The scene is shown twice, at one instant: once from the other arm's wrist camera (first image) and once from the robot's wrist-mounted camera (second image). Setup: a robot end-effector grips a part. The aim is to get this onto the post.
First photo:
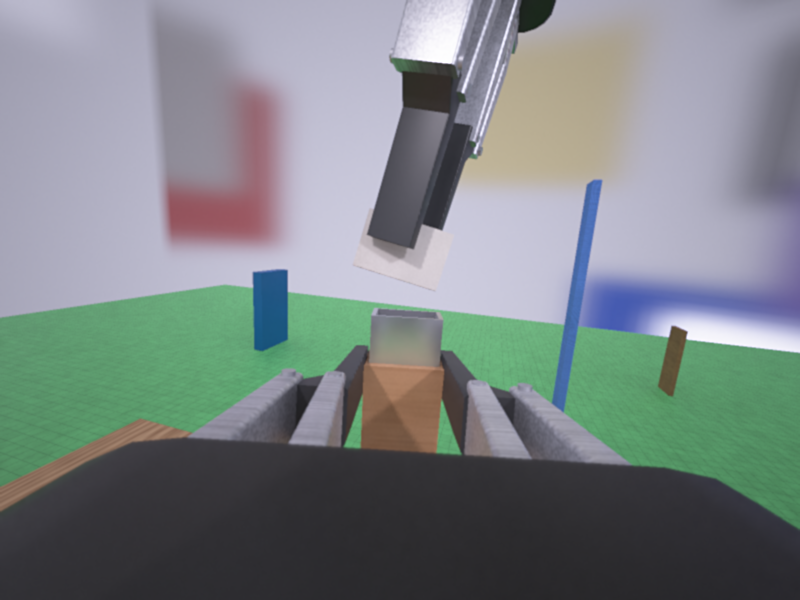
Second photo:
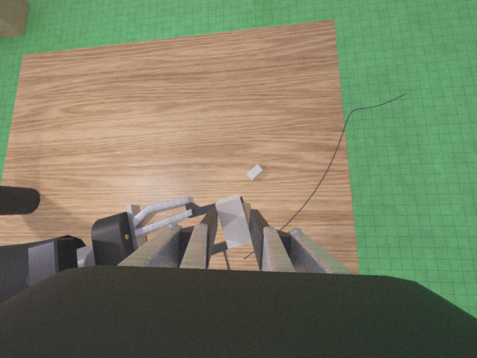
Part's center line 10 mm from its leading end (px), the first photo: (401, 256)
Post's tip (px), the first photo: (407, 313)
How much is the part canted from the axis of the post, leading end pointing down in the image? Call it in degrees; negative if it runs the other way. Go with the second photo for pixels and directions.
-12
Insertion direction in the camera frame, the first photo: [-0.06, 0.98, 0.19]
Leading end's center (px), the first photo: (394, 277)
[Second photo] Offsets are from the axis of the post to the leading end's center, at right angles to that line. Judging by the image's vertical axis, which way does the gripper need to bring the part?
Down
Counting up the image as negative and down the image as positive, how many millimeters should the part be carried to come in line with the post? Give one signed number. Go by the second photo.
+6.5 mm
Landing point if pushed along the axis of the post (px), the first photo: (392, 312)
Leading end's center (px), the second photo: (233, 215)
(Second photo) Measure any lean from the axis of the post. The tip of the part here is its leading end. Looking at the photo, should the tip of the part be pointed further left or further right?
It should be pointed further right.
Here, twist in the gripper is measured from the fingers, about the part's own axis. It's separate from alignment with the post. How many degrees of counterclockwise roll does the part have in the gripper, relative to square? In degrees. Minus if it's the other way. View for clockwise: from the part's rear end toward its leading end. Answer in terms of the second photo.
19
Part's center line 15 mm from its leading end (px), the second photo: (233, 220)
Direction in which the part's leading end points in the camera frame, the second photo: [-0.03, -0.06, 1.00]
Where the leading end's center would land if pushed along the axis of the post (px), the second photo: (236, 215)
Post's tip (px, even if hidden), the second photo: (237, 221)
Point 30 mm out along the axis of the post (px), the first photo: (411, 249)
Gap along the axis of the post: 16.6 mm
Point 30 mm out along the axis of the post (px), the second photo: (233, 224)
